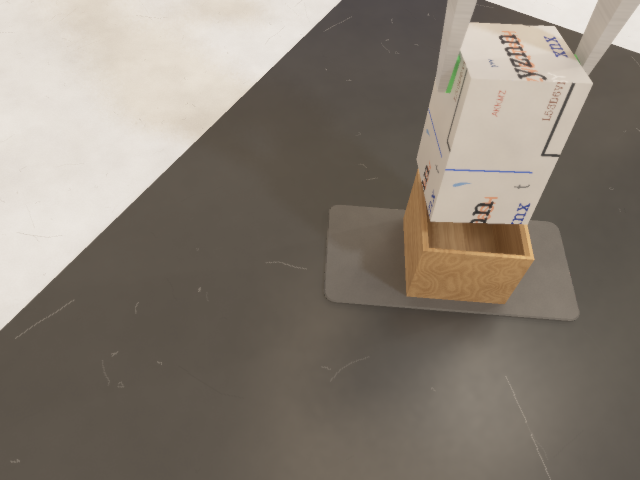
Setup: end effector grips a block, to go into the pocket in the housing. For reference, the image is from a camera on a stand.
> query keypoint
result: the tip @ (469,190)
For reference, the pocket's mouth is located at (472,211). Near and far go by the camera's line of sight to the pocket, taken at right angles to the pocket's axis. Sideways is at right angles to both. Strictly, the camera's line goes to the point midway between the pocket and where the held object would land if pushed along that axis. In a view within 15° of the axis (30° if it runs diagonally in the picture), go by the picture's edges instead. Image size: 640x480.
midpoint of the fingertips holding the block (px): (503,90)
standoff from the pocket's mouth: 15.8 mm
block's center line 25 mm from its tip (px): (481,153)
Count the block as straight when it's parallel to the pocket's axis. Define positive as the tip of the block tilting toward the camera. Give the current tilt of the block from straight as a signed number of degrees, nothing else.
7
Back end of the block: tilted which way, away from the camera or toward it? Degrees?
Away from the camera, 7°
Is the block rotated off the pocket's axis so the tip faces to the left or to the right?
right
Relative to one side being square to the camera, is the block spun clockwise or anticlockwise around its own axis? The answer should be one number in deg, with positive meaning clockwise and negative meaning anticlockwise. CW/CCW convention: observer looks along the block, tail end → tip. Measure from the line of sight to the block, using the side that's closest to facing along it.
-23
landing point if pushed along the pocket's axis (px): (461,208)
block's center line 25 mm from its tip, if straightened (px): (482,158)
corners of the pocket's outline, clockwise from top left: (424,173), (512,181), (526,253), (429,245)
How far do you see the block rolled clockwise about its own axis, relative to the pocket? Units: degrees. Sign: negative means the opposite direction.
-4
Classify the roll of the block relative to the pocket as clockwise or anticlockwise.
anticlockwise
